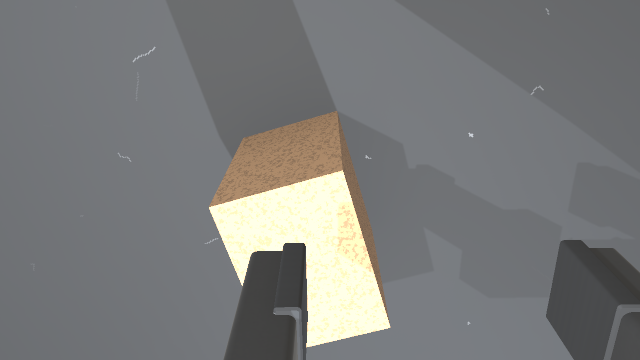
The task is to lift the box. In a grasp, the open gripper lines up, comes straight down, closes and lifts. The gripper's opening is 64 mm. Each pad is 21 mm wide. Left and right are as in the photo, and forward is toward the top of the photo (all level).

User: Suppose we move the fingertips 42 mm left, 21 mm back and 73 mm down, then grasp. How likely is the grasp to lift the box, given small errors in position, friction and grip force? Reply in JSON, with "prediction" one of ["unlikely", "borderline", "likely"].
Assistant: {"prediction": "borderline"}

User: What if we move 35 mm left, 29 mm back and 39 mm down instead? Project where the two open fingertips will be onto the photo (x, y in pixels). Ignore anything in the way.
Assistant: [214, 286] and [393, 284]
